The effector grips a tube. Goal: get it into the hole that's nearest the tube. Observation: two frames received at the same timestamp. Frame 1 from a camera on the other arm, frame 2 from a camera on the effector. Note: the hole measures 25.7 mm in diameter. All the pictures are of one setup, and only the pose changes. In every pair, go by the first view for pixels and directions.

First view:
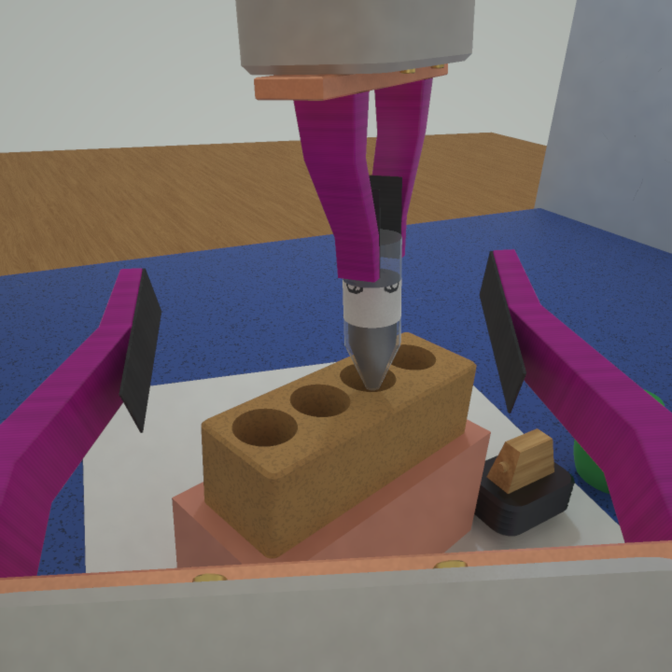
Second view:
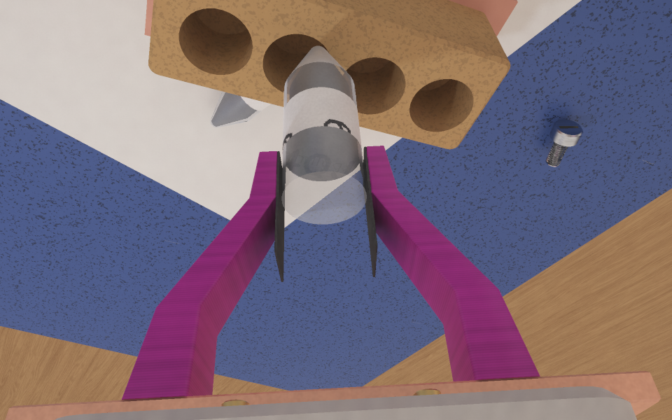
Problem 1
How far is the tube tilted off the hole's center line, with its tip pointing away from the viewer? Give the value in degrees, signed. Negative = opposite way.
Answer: -1
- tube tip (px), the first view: (372, 387)
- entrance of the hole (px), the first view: (367, 376)
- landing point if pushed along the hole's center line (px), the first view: (372, 387)
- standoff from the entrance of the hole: 0.4 mm

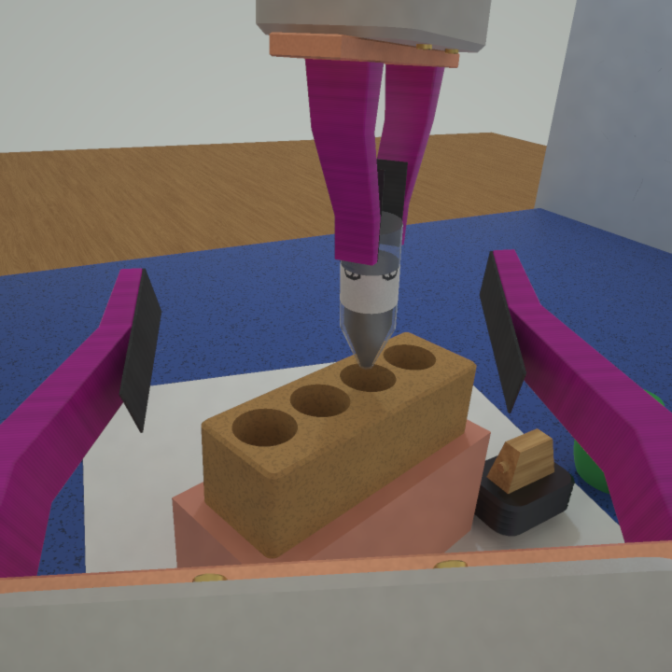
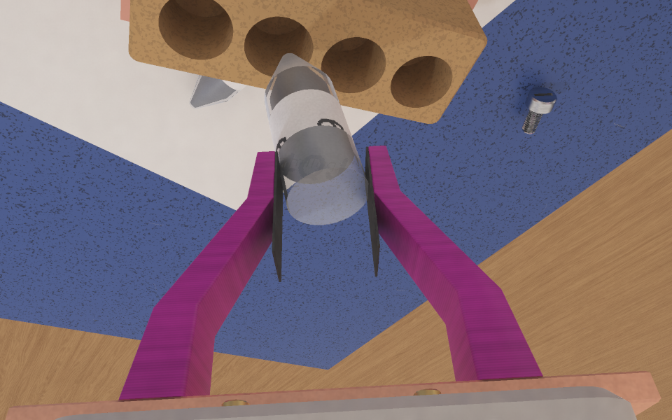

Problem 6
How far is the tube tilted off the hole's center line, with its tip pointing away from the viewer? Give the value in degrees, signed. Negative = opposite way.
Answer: 7
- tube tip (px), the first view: (366, 365)
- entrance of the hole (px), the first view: (367, 376)
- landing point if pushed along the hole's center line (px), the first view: (364, 380)
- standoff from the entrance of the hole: 7.7 mm
